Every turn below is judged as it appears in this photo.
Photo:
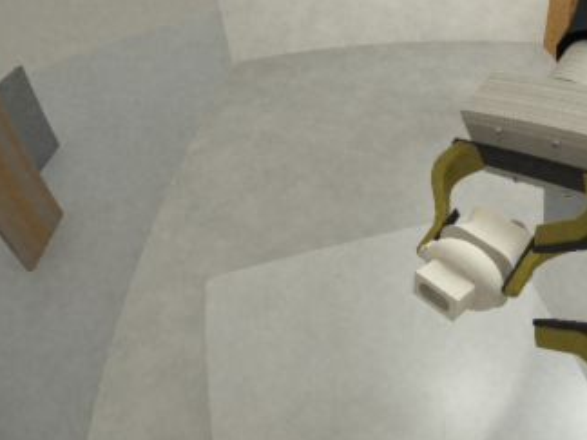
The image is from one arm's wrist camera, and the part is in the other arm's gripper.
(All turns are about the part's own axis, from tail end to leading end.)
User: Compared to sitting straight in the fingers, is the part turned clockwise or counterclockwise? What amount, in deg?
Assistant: 13° clockwise
